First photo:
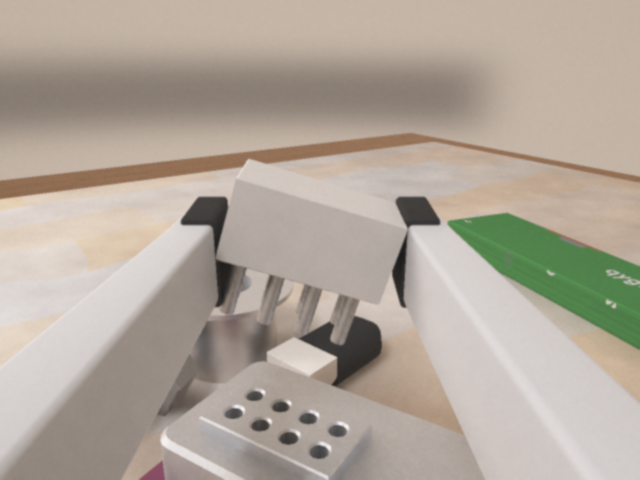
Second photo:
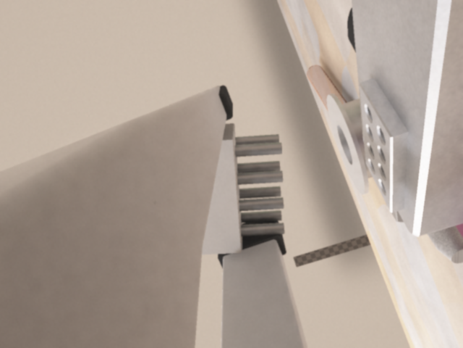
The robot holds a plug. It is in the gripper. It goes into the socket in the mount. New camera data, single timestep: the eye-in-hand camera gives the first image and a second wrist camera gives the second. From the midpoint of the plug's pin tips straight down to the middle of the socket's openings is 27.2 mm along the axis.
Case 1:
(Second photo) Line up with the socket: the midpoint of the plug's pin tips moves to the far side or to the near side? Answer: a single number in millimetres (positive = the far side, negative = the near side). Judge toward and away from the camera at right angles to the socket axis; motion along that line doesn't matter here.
+0.2

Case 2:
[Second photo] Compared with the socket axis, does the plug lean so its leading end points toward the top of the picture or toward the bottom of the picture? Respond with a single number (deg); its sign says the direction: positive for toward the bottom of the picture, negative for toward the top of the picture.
+15

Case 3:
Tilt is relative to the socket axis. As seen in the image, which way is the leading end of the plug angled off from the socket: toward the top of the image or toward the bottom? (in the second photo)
bottom

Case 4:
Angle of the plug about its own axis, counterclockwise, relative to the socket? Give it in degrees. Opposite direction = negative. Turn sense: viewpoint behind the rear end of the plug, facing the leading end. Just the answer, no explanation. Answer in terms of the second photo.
+32

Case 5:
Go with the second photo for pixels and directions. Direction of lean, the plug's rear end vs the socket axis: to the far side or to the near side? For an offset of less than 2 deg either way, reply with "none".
Near side

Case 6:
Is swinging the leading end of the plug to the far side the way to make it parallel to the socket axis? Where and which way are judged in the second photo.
No
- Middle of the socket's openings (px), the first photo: (284, 420)
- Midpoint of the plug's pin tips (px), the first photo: (283, 316)
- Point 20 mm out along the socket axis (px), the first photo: (283, 345)
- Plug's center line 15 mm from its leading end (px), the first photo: (303, 254)
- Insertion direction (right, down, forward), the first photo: [-0.01, 0.94, 0.34]
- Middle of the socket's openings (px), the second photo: (375, 152)
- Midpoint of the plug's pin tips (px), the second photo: (281, 184)
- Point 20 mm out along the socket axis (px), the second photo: (305, 176)
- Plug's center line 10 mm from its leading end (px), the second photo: (246, 186)
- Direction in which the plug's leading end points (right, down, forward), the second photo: [1.00, -0.06, -0.05]
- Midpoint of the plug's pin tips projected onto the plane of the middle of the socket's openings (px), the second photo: (375, 152)
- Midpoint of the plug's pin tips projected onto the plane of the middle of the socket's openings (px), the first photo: (285, 420)
